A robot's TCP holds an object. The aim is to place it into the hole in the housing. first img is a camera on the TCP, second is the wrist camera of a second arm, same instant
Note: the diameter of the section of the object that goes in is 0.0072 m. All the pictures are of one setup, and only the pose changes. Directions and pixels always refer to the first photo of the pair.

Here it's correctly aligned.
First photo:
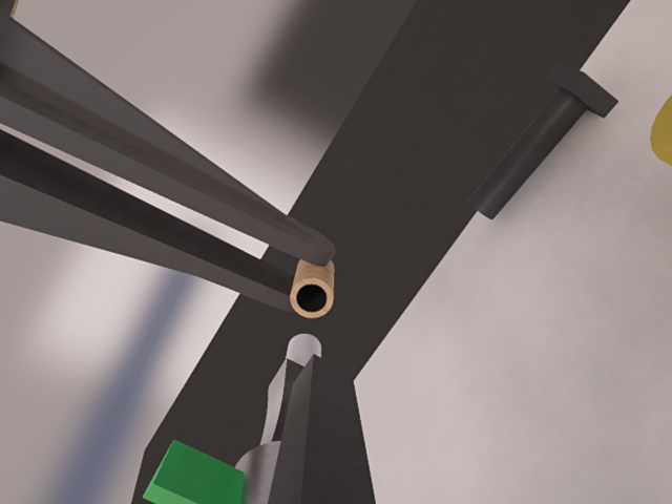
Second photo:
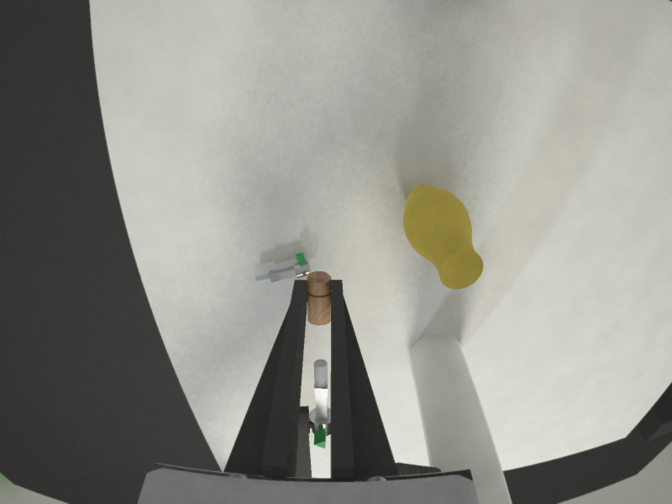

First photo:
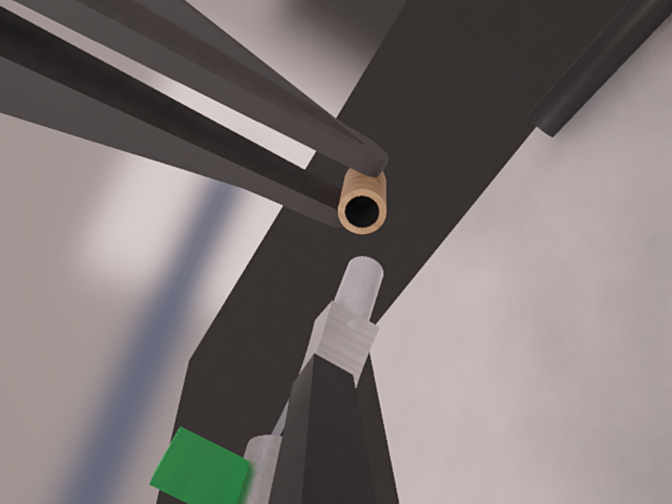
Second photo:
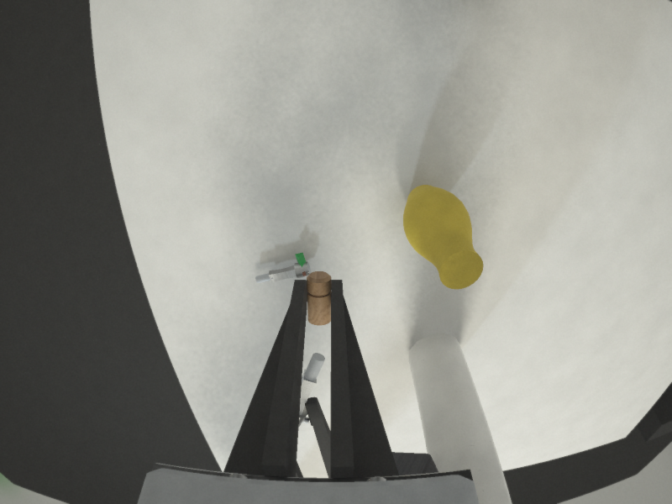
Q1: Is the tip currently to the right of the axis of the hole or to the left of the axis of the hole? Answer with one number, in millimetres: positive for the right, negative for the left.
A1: 2

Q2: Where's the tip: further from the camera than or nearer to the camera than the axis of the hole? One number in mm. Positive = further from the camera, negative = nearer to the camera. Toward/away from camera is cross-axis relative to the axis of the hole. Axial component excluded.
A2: 2

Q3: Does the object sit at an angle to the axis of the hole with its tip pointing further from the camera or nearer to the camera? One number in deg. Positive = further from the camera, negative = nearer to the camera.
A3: -18
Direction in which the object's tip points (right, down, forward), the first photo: [0.28, -0.67, 0.69]

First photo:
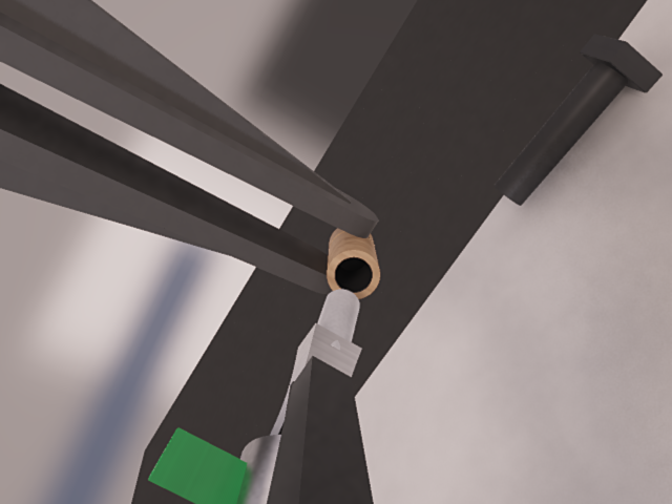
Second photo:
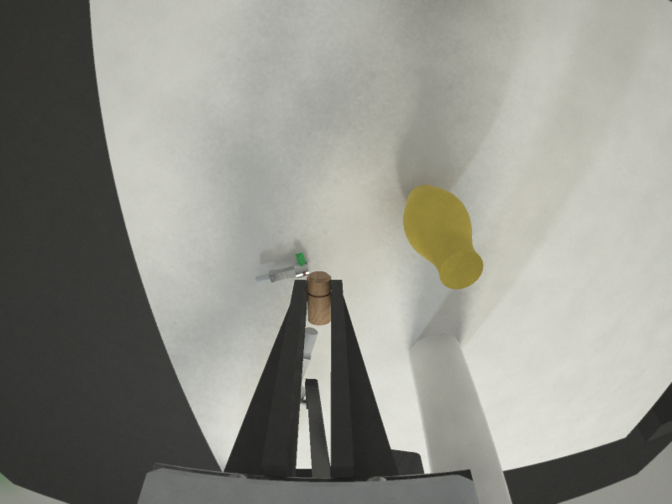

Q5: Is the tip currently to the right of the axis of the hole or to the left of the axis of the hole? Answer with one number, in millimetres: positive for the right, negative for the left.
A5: -2

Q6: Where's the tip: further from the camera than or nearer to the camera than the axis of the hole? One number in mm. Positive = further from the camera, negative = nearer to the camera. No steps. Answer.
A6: 3

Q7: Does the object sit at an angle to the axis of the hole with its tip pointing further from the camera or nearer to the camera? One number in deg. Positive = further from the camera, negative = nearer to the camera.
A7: -13
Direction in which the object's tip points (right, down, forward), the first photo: [0.19, -0.51, 0.84]

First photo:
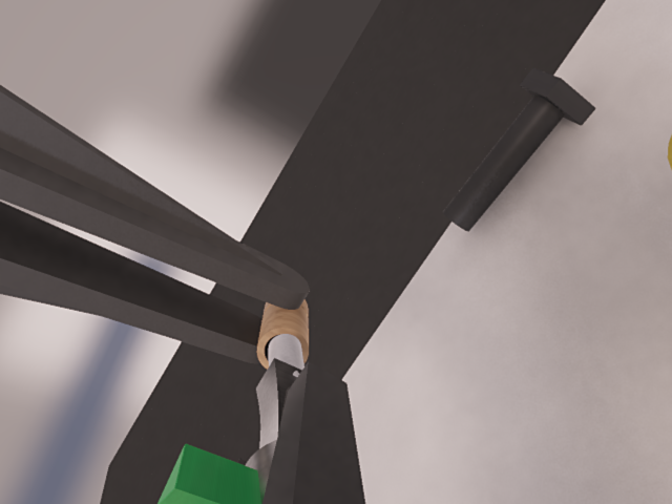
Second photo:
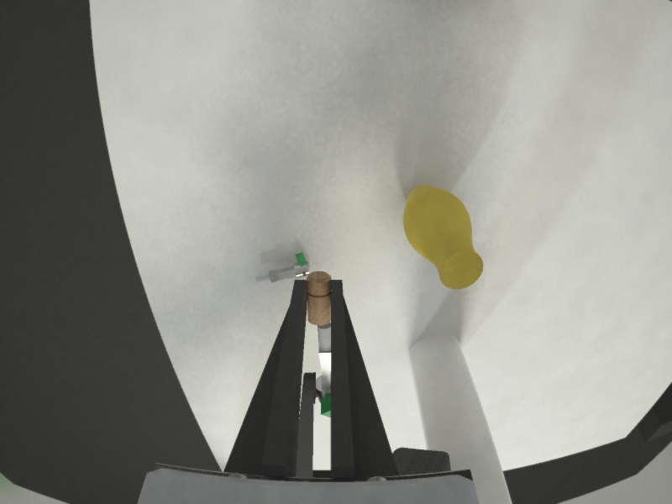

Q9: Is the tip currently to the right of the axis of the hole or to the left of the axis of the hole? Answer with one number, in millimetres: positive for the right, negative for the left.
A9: 0

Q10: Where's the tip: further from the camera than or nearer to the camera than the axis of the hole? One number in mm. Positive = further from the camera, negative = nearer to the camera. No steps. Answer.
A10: -2

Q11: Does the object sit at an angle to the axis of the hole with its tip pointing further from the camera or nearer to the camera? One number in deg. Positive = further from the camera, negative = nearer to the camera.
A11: 1
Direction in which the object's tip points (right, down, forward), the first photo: [-0.13, -0.29, 0.95]
